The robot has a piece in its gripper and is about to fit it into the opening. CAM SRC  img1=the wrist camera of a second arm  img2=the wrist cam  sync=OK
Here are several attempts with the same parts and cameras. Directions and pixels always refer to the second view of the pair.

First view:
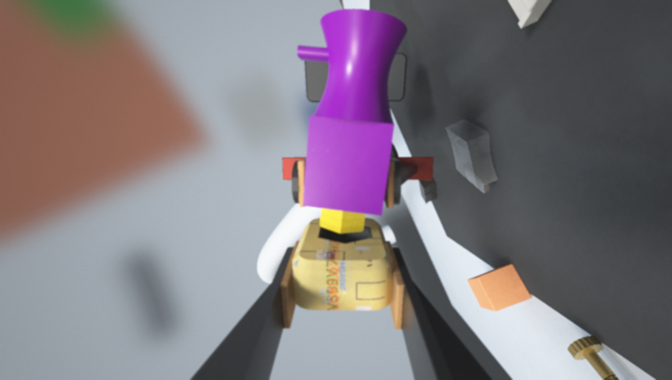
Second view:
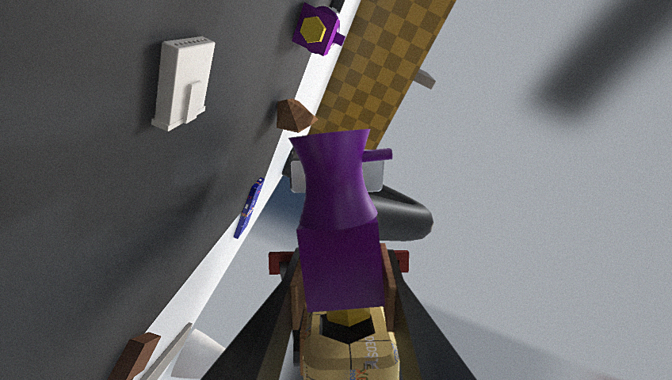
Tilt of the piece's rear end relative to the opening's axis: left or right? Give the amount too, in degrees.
left, 6°
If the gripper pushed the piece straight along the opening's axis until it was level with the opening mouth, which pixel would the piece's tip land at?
(349,320)

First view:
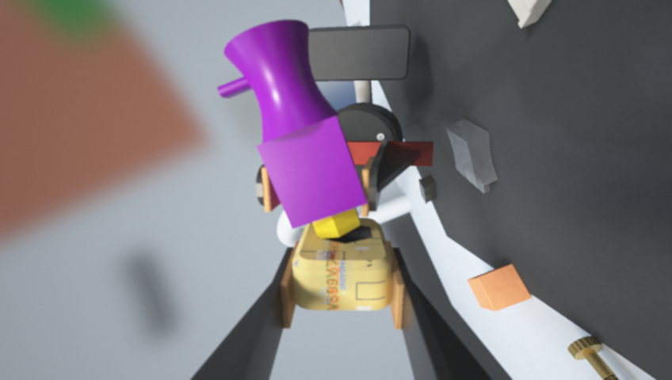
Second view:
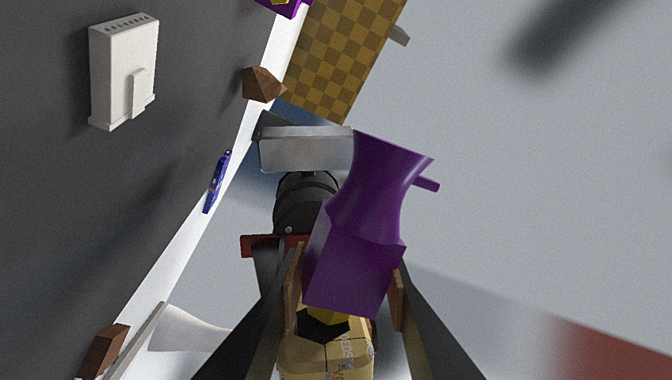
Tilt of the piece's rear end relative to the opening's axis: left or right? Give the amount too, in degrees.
right, 19°
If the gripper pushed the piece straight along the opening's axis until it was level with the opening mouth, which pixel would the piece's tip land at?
(325,315)

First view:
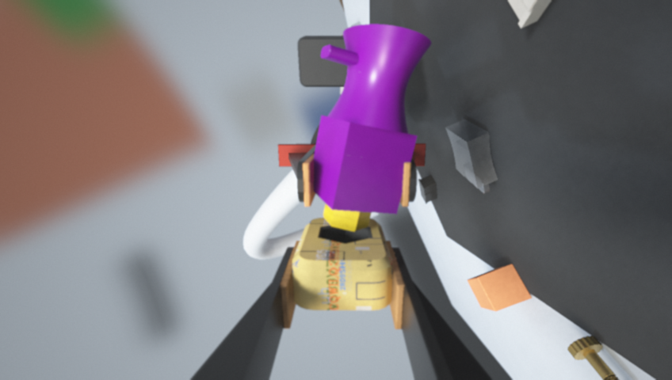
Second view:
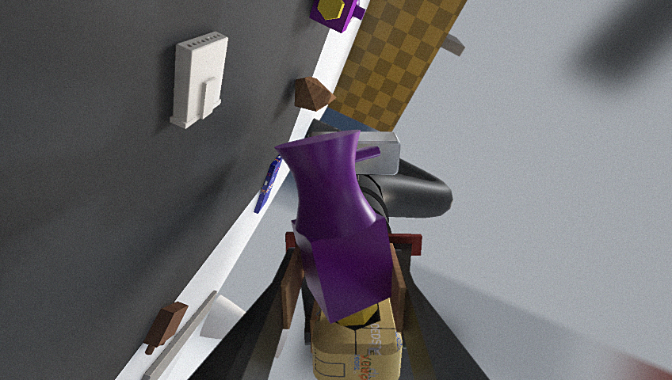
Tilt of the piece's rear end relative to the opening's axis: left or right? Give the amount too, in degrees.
left, 12°
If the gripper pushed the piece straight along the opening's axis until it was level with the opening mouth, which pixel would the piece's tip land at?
(354,317)
